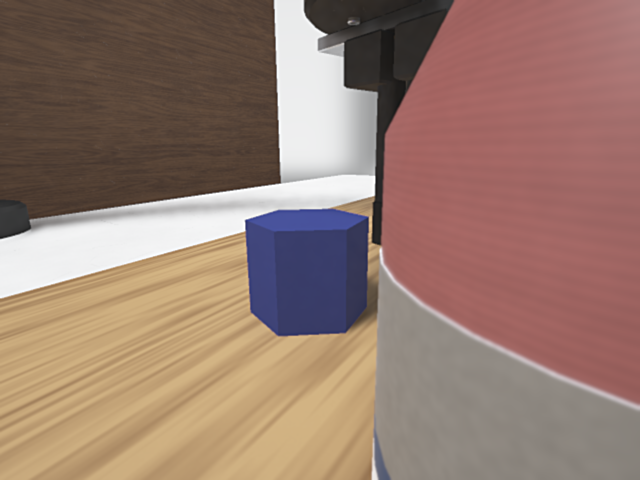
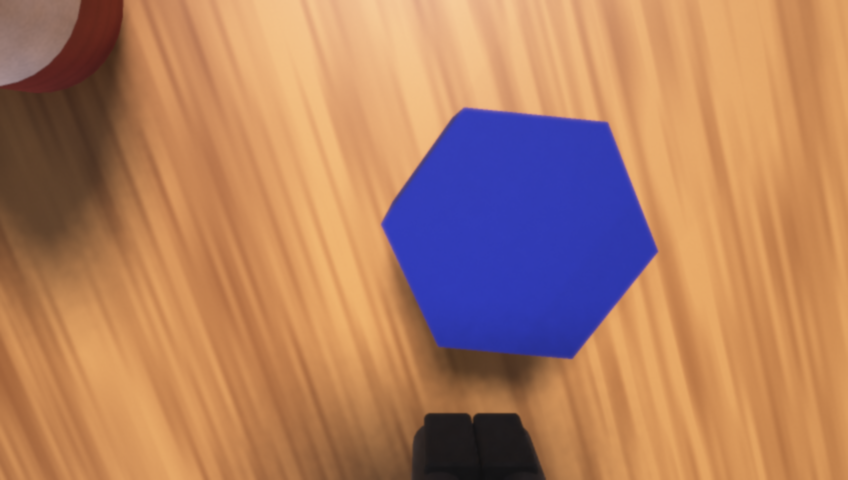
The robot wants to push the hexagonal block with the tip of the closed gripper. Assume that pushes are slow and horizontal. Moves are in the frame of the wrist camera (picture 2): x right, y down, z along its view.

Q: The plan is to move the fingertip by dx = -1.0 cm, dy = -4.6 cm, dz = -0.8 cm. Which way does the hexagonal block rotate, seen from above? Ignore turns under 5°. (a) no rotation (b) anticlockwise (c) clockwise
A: c

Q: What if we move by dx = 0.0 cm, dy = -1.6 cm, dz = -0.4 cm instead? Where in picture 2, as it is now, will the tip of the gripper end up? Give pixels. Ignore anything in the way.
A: [473, 385]

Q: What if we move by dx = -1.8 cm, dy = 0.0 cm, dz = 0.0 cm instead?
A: [381, 459]
